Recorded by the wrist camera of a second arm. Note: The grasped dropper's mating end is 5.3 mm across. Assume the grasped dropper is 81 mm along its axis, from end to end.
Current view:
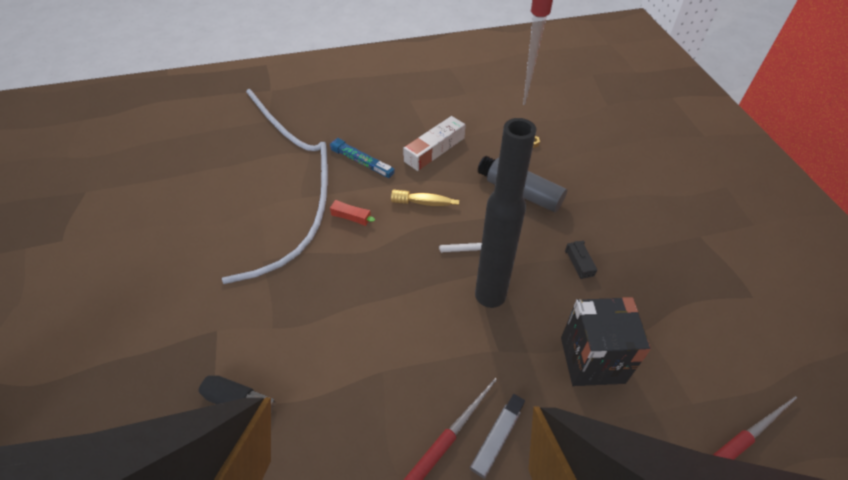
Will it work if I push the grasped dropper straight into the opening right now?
Yes. It's lined up and straight, so guide it straight in.

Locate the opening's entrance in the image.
[520, 128]

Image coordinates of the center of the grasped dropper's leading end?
[524, 104]

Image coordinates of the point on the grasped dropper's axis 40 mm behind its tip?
[539, 18]

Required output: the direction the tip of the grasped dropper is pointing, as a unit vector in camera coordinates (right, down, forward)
[0.01, 0.63, 0.78]

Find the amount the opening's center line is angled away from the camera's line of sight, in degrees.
51 degrees

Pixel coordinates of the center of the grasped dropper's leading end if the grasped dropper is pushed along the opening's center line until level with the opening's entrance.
[520, 128]
